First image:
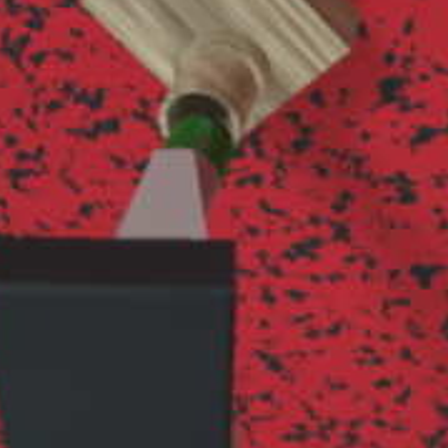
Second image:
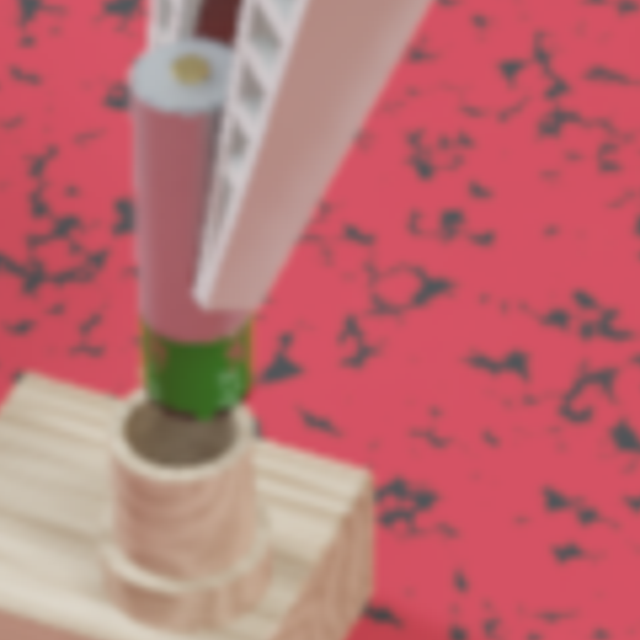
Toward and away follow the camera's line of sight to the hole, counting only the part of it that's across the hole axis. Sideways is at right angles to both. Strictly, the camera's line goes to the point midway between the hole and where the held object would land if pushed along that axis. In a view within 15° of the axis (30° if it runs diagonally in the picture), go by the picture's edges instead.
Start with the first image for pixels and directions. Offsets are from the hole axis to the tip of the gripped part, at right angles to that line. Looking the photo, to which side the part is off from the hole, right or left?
Right
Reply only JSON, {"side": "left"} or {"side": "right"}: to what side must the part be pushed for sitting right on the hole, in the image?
{"side": "left"}
